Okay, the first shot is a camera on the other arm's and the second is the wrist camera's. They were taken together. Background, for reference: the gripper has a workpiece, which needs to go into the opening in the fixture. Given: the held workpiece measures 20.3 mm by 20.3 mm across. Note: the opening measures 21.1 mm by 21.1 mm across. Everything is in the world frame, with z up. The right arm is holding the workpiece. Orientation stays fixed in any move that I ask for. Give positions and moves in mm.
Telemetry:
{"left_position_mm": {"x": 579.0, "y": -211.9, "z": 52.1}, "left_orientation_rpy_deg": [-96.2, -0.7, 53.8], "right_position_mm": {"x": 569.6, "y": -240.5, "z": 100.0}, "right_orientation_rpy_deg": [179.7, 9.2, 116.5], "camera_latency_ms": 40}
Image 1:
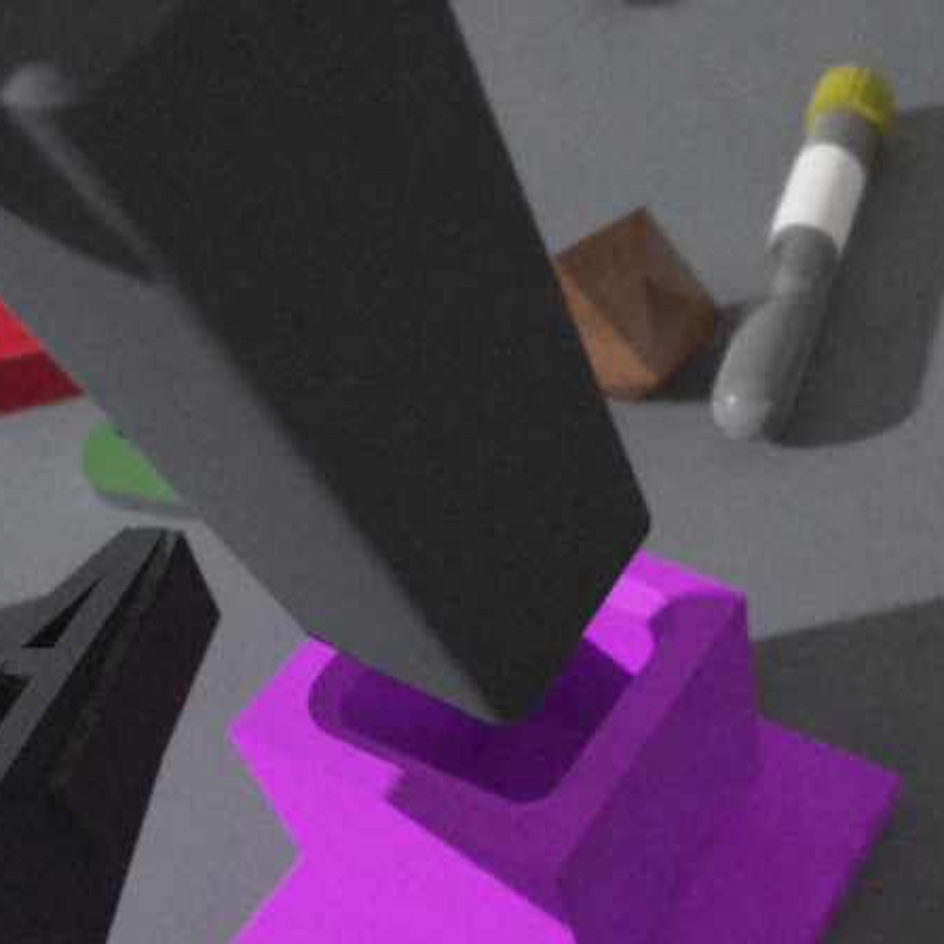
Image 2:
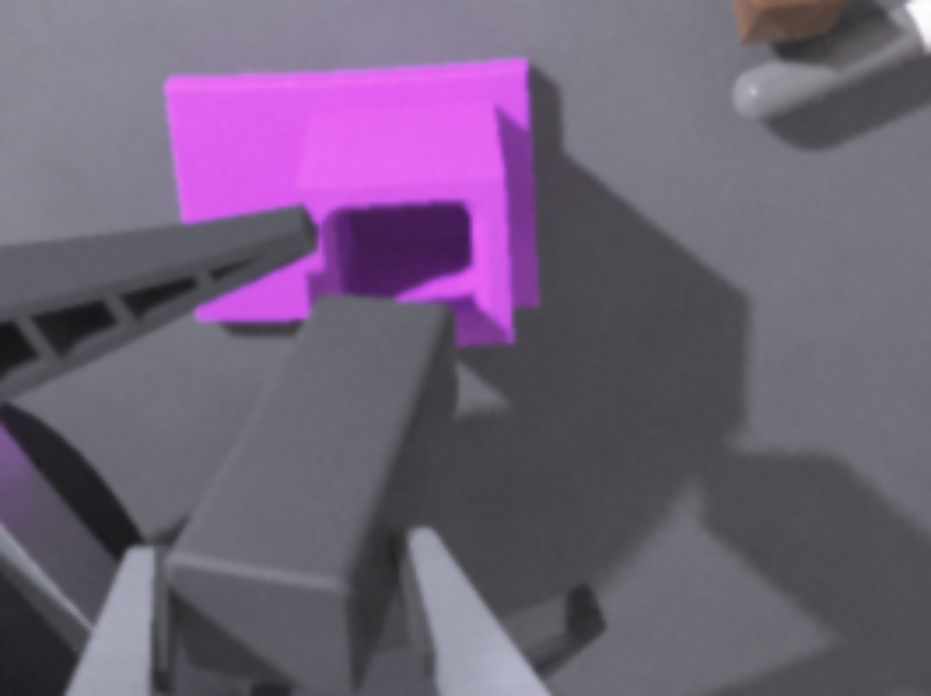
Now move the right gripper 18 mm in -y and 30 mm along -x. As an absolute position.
{"x": 539.6, "y": -258.5, "z": 100.0}

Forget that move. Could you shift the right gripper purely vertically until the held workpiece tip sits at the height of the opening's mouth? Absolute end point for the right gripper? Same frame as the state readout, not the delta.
{"x": 569.6, "y": -240.5, "z": 82.9}
